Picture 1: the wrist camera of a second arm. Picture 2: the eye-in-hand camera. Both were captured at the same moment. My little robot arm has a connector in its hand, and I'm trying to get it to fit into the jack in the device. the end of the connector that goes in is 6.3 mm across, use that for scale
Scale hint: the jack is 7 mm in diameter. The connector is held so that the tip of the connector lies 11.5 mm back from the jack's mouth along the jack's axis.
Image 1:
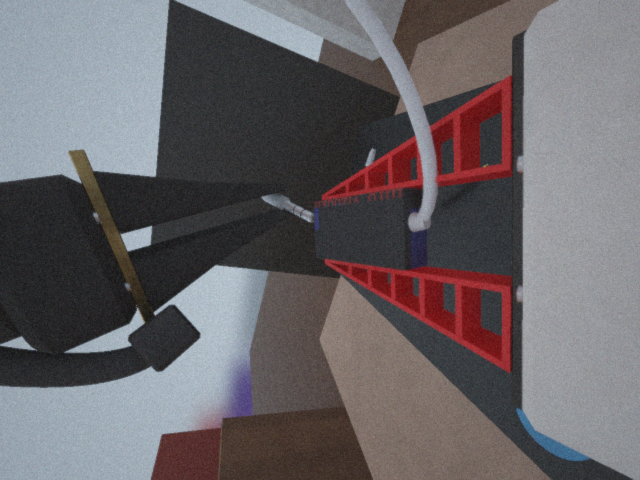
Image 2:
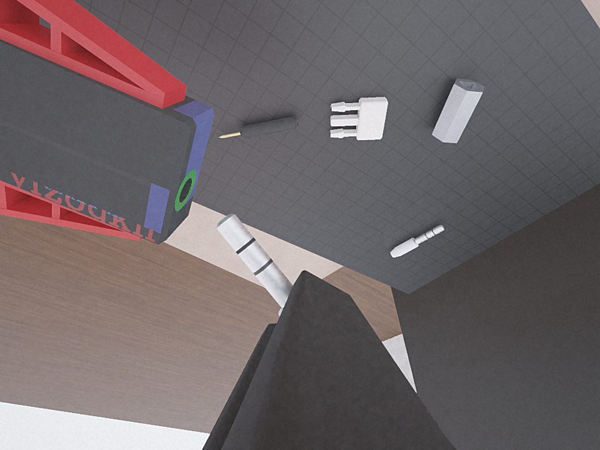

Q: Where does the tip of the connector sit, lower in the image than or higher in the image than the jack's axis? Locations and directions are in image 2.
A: lower
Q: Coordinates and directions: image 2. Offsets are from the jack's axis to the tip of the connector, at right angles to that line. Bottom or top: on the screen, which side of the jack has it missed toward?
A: bottom
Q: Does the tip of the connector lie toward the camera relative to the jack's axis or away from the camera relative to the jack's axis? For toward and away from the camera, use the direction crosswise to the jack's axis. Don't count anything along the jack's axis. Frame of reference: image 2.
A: away
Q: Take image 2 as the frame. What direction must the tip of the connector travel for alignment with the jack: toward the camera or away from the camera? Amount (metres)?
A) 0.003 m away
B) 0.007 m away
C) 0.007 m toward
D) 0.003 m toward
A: D
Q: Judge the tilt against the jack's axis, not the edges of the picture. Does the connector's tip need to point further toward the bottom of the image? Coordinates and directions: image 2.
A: Yes
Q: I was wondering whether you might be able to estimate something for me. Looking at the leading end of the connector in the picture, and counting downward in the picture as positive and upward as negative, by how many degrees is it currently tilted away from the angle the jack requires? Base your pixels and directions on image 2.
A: -28°
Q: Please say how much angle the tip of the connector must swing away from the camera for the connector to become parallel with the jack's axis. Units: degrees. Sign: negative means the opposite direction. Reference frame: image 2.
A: 2
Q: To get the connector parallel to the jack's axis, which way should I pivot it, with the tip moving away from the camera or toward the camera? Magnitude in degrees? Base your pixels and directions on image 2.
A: 2° away
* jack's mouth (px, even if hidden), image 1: [322, 224]
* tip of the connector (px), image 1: [313, 218]
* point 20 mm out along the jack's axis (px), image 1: [305, 225]
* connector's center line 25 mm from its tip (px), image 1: [289, 206]
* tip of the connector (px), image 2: [223, 218]
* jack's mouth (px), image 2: [185, 190]
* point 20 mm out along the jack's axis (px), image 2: [256, 220]
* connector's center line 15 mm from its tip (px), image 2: [258, 261]
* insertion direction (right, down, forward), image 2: [-0.92, -0.39, -0.08]
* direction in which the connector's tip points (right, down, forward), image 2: [-0.62, -0.78, -0.07]
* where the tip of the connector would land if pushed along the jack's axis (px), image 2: [183, 202]
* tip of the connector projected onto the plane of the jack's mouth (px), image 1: [323, 218]
